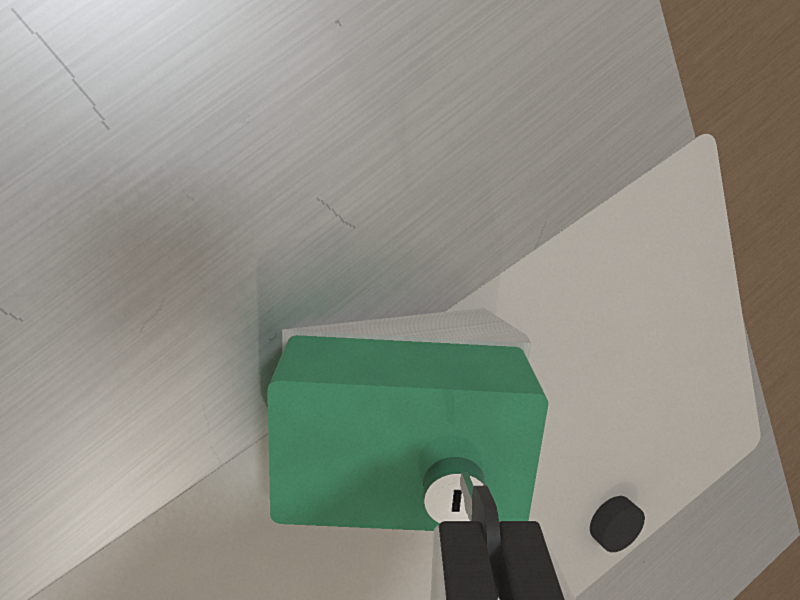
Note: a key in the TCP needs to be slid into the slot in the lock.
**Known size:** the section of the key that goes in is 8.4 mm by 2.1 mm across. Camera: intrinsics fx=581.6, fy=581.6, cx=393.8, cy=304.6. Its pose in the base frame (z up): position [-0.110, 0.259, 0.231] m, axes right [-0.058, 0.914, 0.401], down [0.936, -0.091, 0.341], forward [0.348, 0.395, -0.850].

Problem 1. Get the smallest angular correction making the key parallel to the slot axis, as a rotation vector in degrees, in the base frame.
[0, 15, 7]

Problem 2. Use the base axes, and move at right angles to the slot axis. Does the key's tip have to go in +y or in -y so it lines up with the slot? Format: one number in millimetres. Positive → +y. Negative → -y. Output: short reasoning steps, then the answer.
Move right ≈ -3.2 mm, along [-0.23, 0.89, 0.39]
Move away from the camera ≈ 11.0 mm, along [0.97, 0.21, 0.09]
y: -3.2 × 0.89 + 11.0 × 0.21 = -0.5 mm
=> -0.5

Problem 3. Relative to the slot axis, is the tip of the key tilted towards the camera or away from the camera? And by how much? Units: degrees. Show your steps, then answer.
If it were straight, the key would be seen about 38° from end-on
It's seen about 22° from end-on
Its back end leans 38 - 22 = 16° towards the camera, so its tip points away from the camera
=> Away, 16°

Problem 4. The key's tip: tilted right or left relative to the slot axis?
Left

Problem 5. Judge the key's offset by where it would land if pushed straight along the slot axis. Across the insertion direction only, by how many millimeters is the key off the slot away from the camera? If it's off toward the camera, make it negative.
-11.0 mm

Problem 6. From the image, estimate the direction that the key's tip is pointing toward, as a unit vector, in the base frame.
[0.29, 0.39, -0.88]

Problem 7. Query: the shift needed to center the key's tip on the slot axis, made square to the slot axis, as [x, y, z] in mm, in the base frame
[11.4, -0.5, -0.2]
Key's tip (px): [463, 481]
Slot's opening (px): [456, 500]
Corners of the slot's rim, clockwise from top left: [453, 489], [462, 489], [459, 512], [451, 511]
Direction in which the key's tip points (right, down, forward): [-0.02, -0.06, 1.00]
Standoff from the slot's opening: 4.9 mm
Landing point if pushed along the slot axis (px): [461, 472]
